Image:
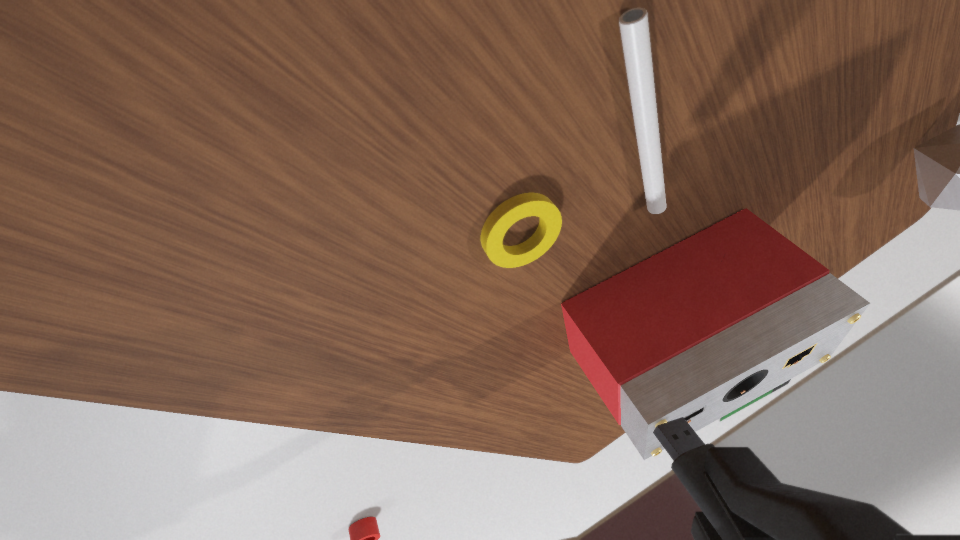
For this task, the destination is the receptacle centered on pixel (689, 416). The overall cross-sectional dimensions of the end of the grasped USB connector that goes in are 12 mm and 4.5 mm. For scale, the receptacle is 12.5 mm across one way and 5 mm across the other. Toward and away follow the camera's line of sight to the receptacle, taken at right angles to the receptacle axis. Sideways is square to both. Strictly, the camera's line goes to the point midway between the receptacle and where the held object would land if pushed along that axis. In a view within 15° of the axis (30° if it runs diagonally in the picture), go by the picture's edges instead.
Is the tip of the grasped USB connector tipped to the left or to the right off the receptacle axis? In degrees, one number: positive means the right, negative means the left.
-1
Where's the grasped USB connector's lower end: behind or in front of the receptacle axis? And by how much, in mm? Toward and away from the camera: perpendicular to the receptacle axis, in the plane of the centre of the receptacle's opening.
in front, 22.7 mm
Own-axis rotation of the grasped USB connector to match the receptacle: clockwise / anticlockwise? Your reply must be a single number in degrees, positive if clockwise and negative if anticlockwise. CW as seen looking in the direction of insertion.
-24
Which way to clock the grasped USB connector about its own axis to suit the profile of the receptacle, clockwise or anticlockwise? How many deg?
anticlockwise, 24°
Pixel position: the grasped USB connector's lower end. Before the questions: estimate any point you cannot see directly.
(667, 424)
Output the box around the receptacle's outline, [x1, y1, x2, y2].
[675, 406, 704, 426]
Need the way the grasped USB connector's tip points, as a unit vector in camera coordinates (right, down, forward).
[-0.37, -0.61, 0.70]
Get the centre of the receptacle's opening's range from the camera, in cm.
20.5 cm
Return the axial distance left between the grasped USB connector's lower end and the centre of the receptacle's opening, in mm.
3.4 mm
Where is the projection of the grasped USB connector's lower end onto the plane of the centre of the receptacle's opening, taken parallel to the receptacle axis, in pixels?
(661, 416)
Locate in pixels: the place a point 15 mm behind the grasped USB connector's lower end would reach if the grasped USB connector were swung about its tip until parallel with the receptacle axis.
(697, 463)
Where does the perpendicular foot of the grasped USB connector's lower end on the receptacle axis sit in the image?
(695, 424)
